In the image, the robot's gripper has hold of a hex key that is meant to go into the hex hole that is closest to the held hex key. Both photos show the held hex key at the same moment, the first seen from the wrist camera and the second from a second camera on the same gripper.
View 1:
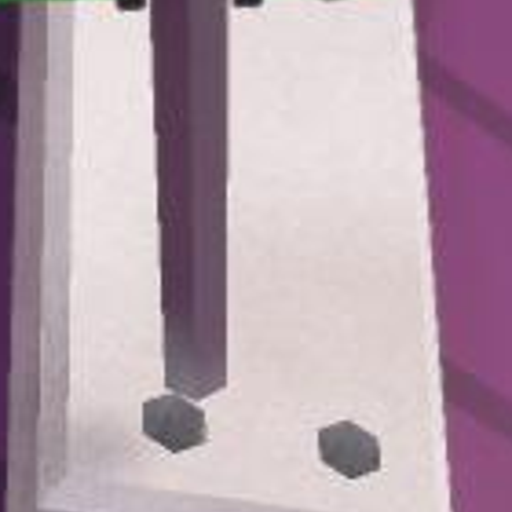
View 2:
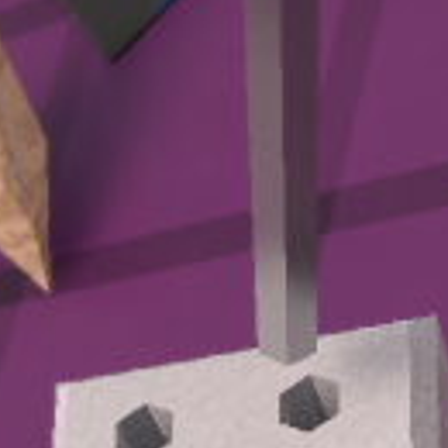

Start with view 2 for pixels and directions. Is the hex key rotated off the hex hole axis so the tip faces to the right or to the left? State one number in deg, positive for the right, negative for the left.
-14
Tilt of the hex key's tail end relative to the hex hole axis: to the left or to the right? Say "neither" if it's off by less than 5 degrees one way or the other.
right
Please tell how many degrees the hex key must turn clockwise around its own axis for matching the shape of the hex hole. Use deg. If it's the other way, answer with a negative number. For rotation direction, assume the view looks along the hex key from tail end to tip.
0
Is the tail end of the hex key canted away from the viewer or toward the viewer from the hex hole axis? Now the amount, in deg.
toward, 5 degrees
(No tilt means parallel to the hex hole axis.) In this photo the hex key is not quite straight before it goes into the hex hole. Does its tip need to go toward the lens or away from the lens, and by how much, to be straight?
Toward the lens, 5°
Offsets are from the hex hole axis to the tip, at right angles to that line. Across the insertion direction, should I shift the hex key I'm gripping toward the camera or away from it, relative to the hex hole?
I should shift it toward the camera.
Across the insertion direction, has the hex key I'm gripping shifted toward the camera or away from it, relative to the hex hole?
It has shifted away from the camera.
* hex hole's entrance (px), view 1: (174, 422)
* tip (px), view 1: (195, 375)
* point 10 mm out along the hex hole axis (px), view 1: (206, 334)
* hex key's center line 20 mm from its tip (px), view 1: (191, 162)
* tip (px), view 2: (287, 341)
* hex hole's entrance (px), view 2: (309, 403)
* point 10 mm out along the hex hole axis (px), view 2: (275, 321)
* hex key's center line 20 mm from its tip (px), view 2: (284, 143)
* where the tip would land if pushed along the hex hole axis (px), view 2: (309, 394)
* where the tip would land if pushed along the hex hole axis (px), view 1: (174, 431)
